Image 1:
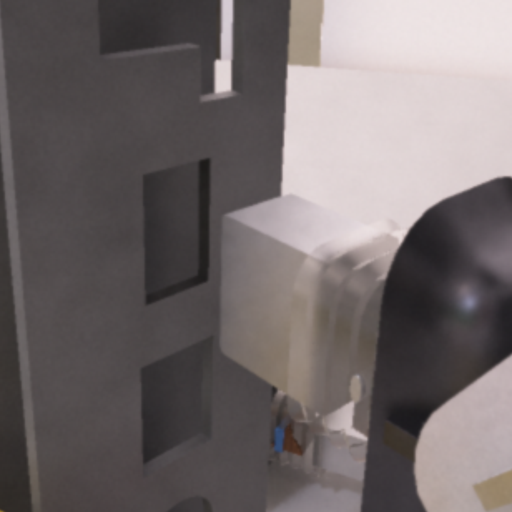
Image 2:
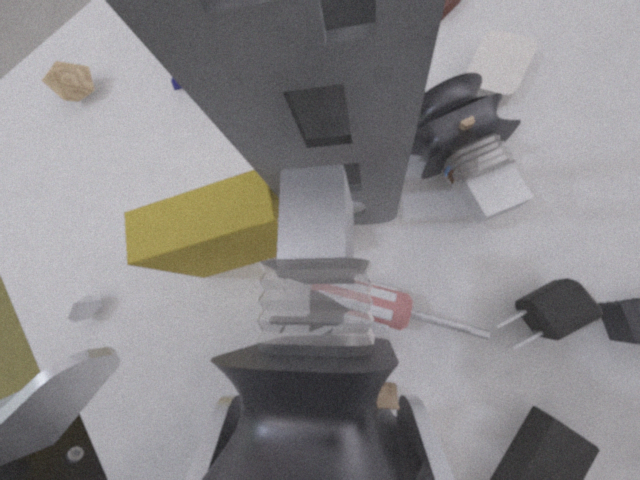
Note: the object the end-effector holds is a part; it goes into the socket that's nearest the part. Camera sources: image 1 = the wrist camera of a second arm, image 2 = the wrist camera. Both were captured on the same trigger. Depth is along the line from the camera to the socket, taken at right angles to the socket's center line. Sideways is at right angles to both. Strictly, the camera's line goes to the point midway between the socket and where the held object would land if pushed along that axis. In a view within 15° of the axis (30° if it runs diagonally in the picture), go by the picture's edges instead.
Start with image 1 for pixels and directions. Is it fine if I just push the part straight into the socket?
Yes. It's lined up and straight, so guide it straight in.
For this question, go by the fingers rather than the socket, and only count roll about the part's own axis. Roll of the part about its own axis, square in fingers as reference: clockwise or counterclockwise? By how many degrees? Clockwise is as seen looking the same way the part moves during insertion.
counterclockwise, 11 degrees
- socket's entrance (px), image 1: (177,231)
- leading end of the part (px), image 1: (252,270)
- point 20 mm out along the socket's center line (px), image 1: (246,267)
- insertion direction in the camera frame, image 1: [-0.72, -0.30, 0.62]
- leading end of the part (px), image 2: (322,188)
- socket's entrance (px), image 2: (322,121)
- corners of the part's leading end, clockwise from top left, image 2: (283,169), (342,164), (351,202), (307,205)
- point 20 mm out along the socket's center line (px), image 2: (322,183)
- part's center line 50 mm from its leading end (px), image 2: (320,380)
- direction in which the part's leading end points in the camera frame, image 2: [0.01, -0.97, 0.23]
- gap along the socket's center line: 21 mm
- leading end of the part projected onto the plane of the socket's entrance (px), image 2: (322,121)
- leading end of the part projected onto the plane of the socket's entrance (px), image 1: (177,231)
